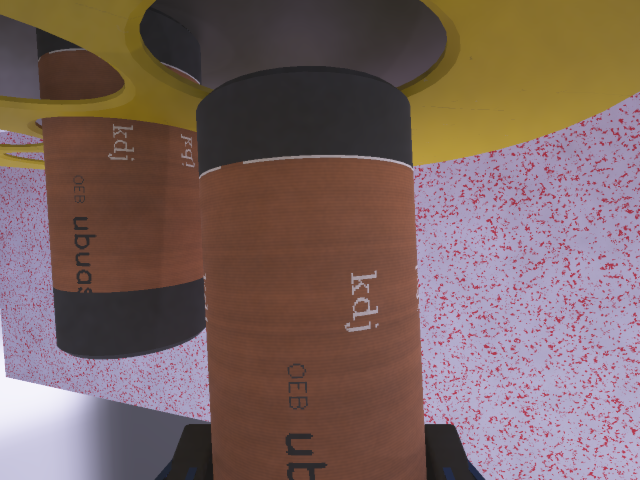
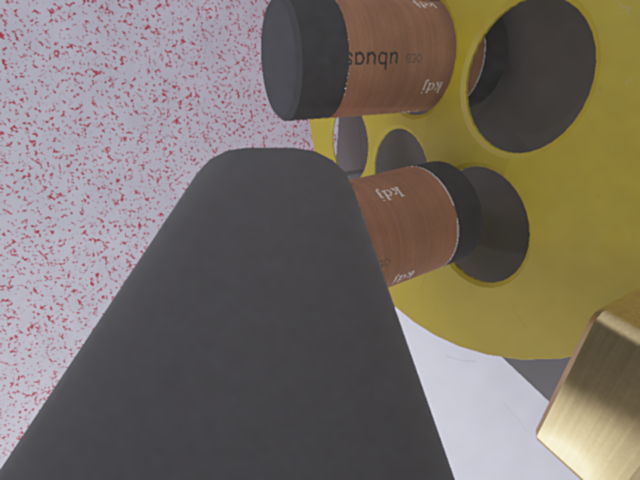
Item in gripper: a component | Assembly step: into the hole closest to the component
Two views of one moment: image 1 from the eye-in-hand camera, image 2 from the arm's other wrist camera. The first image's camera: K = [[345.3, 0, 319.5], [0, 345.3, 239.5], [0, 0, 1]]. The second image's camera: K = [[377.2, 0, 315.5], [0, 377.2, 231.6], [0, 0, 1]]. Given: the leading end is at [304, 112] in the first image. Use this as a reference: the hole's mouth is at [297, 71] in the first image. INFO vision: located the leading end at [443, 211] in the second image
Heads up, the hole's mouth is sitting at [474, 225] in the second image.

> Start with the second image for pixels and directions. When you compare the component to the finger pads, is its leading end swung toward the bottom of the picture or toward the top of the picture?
Up
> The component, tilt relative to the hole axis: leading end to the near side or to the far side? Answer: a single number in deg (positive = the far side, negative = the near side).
2
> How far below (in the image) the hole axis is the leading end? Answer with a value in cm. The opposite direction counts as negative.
-0.99
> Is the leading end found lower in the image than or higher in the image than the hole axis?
Higher
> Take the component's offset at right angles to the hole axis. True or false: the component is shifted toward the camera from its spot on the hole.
False
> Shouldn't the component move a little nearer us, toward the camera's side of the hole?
Yes
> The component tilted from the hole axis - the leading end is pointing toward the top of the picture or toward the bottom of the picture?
Up
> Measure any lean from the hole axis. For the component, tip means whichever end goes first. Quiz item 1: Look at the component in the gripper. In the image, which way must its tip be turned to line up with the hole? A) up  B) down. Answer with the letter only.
B
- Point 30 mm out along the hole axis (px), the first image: [298, 229]
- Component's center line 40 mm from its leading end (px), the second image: [376, 231]
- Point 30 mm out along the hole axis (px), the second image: [421, 237]
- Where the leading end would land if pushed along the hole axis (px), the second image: [447, 210]
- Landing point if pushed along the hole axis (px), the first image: [304, 102]
